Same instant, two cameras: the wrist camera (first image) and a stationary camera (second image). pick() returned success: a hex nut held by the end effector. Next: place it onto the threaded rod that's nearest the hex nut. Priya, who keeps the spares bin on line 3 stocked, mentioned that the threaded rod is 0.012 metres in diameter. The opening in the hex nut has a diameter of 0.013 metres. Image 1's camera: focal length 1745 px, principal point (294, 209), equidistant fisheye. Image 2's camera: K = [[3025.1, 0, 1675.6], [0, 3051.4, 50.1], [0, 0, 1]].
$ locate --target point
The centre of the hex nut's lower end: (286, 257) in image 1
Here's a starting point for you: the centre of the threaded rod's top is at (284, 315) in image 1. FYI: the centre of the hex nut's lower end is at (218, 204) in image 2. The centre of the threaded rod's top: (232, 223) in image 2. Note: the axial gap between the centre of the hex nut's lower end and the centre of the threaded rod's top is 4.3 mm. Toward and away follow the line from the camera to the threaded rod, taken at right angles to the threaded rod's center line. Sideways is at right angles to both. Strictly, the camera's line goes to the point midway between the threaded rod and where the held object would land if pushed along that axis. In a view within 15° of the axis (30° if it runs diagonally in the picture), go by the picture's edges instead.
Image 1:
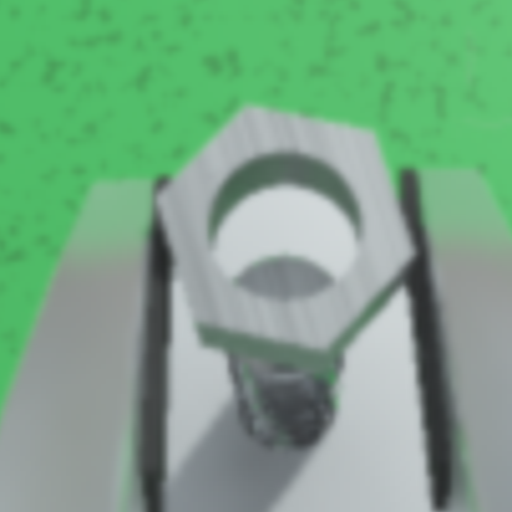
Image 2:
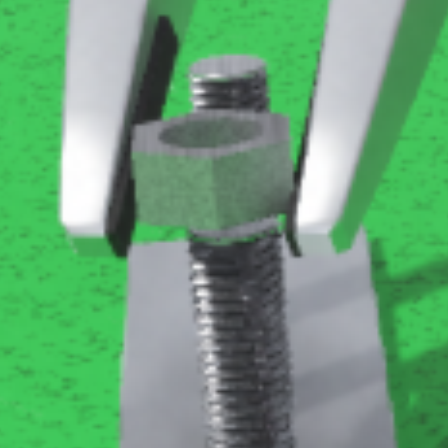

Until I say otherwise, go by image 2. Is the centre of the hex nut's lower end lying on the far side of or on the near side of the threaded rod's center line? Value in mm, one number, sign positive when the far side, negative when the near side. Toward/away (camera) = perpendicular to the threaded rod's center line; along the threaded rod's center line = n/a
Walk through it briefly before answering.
Image 2: bottom at (218, 204), threaded rod at (232, 223)
Image 1: bottom at (286, 257), threaded rod at (284, 315)
Let g be the gap along the axis, d the offset away from image 2's camera, and s the offset to the right in image 2
s ≈ -1.6 mm
In image 2 it looks 2.8 mm out along the axis: 0.94 g + 0.33 d = 2.8
In image 1 it looks 5.1 mm out along the axis: 0.23 g - 0.94 d - 0.26 s = 5.1
Solving: g = 4.4 mm, d = -3.9 mm
Final answer: -3.9

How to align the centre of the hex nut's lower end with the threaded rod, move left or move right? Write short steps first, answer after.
Bottom at (218, 204), threaded rod at (232, 223)
Gap along the axis ≈ 4.3 mm
Pushed straight on, it lands at (220, 234)
Its miss has a component of 12.7 px left
Scale that way ≈ 8.09 px/mm
Offset = 12.7 / 8.09 = 1.6 mm
Final answer: right
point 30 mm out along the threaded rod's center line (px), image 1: (279, 221)
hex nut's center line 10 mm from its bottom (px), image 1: (284, 225)
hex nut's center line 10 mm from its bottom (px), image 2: (211, 134)
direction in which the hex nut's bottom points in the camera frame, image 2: [-0.06, 0.96, 0.28]
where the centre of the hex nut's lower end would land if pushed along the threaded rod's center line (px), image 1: (286, 269)
